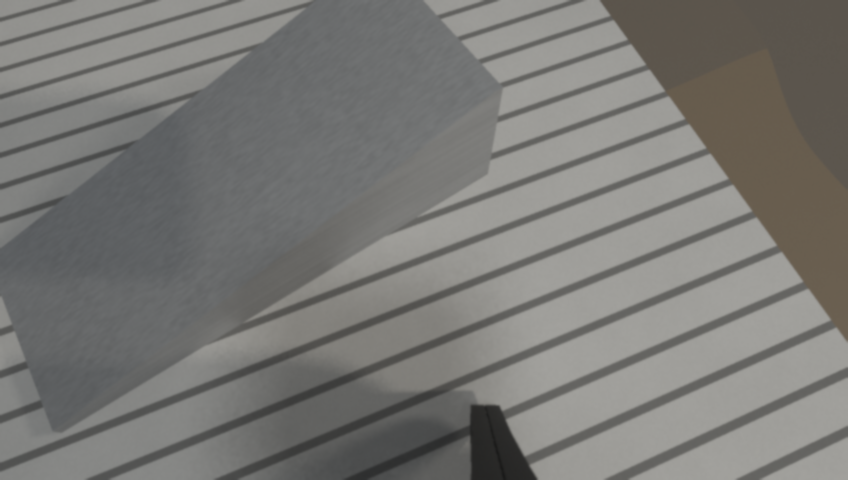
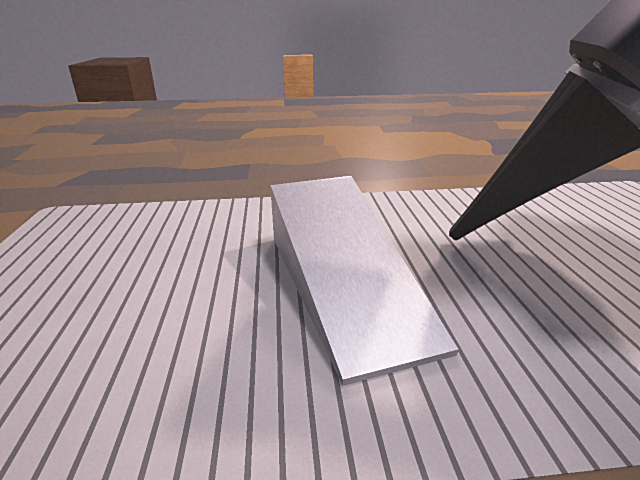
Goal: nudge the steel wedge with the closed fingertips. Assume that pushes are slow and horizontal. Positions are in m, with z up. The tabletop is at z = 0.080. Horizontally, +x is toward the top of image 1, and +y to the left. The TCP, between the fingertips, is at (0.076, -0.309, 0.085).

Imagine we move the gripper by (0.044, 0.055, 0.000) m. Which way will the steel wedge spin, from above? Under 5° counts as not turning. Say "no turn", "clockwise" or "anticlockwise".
clockwise

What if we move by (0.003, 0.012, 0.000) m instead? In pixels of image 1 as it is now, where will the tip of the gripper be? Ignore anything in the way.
(422, 400)
